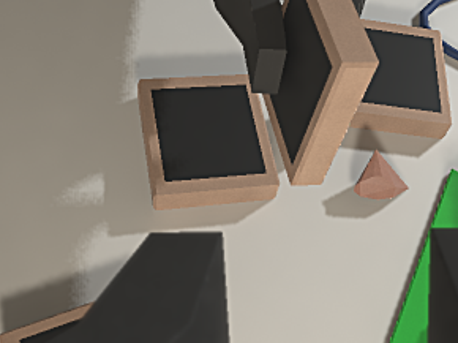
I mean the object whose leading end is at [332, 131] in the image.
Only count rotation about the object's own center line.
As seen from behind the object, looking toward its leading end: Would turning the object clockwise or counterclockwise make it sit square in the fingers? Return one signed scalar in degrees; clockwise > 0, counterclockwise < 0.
5.3

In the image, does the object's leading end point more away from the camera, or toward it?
Toward
